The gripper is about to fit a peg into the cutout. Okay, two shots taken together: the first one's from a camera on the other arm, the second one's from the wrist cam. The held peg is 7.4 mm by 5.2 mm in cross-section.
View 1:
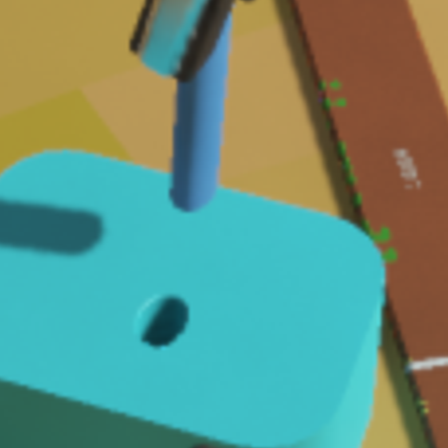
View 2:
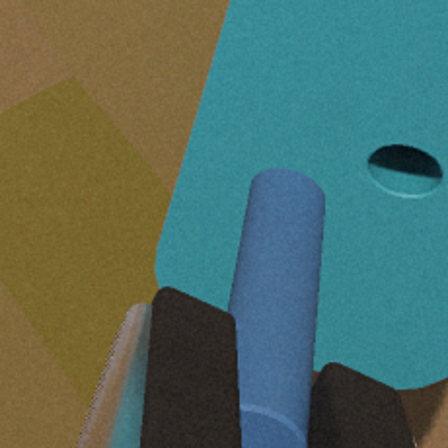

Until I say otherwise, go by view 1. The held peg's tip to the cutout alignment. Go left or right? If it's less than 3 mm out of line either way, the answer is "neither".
left
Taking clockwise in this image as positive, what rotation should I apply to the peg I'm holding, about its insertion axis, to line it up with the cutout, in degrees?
-4°
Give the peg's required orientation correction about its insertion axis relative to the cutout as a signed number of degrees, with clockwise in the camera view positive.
-4°
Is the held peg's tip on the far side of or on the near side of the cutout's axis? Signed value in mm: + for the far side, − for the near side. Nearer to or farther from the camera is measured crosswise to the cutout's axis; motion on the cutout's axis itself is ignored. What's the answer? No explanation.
11
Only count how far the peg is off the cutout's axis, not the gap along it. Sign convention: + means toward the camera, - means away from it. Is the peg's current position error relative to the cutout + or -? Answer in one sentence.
The error is -.
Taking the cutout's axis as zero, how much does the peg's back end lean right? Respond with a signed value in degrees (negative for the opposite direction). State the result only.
3
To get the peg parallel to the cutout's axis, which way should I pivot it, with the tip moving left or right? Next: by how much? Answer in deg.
right, 3°
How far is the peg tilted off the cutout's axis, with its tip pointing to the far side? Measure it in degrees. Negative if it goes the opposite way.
1
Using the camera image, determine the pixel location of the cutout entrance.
(161, 320)
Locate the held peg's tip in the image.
(193, 190)
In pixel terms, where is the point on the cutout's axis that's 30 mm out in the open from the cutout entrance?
(158, 146)
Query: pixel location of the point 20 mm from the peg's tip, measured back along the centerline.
(202, 73)
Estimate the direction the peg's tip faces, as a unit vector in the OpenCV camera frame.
[-0.08, 0.69, 0.72]
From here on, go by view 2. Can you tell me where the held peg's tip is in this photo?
(288, 192)
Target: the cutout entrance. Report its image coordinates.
(404, 171)
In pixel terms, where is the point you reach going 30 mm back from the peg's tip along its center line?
(264, 376)
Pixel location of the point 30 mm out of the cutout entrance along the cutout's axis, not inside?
(402, 349)
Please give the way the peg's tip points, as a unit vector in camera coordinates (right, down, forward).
[0.11, -0.36, 0.93]
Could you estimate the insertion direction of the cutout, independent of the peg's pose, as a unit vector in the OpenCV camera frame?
[0.12, -0.41, 0.90]
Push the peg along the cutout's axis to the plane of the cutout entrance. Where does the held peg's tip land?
(296, 140)
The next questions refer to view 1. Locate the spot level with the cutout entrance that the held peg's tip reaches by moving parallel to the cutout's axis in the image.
(193, 248)
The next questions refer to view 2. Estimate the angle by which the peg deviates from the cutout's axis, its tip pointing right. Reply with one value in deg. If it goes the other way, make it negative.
-1
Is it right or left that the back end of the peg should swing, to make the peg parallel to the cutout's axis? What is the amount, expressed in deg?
left, 1°
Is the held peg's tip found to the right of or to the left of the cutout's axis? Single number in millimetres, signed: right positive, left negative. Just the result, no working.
-11
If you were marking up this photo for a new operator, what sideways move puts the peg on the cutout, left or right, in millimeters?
Right, 11 mm
